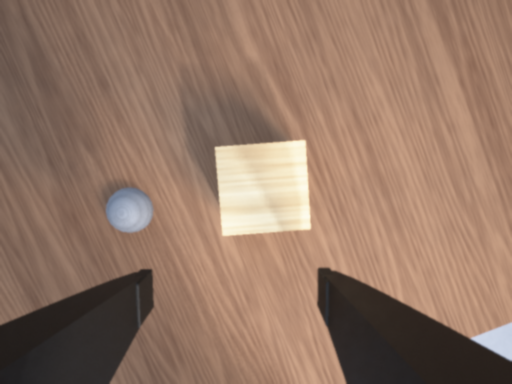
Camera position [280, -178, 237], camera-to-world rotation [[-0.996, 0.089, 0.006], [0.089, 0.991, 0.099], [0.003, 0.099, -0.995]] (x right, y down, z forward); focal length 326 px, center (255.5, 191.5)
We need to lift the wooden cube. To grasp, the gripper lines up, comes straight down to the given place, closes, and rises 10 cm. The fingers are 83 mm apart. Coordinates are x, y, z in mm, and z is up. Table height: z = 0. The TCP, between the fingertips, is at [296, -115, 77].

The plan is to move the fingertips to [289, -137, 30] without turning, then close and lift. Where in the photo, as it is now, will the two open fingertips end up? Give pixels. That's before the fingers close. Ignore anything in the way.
[181, 225] and [311, 224]

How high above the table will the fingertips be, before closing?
30 mm

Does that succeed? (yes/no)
yes
